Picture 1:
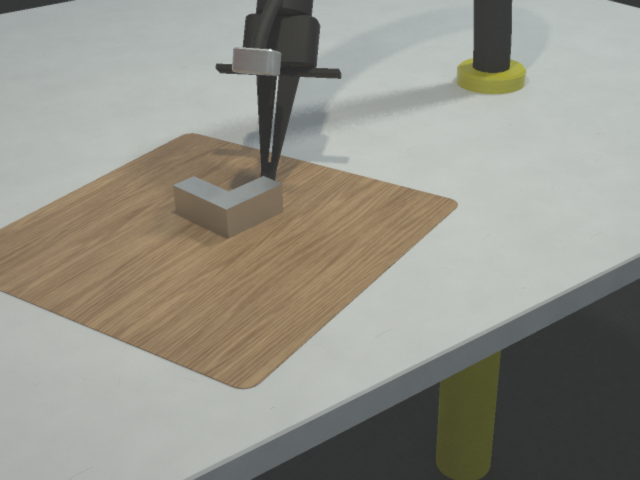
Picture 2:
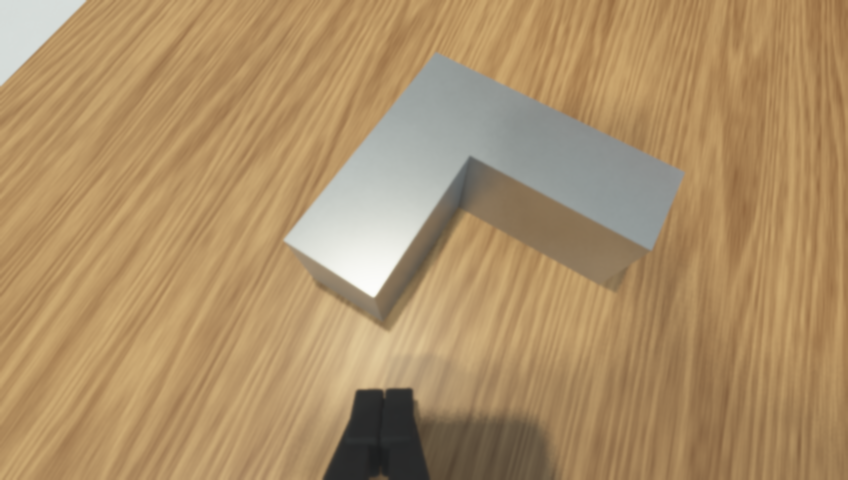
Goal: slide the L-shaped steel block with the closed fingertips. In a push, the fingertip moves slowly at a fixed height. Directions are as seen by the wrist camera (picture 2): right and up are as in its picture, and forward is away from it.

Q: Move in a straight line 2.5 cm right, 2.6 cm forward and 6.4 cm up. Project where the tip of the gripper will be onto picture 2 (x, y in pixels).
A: (475, 165)

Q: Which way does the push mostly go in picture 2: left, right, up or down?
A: up

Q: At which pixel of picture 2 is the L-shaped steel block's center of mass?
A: (471, 188)

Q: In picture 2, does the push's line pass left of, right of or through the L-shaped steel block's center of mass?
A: Through it

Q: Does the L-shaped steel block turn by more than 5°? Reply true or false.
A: false
